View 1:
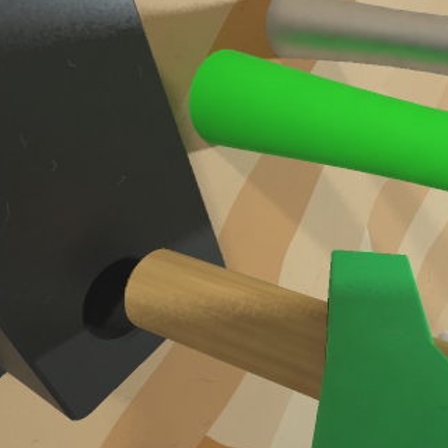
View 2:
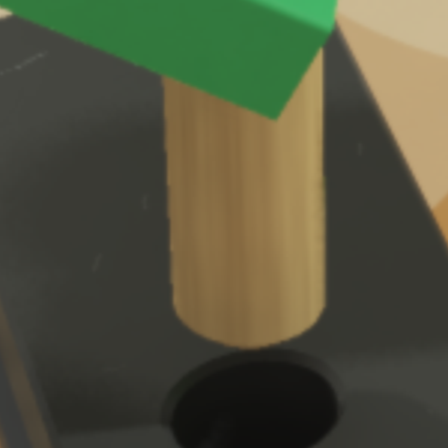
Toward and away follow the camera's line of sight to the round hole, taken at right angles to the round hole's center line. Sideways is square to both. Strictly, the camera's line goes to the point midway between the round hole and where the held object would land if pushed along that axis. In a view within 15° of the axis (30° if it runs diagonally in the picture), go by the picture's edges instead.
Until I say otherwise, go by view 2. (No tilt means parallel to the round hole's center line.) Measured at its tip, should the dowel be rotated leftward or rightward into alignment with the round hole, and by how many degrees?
Rightward, 8°
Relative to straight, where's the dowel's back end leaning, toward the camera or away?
It's leaning toward the camera.
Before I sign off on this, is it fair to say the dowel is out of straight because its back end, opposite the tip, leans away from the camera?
No
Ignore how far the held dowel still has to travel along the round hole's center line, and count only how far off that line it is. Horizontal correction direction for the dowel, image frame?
left
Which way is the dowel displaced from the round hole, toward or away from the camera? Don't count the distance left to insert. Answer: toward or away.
away
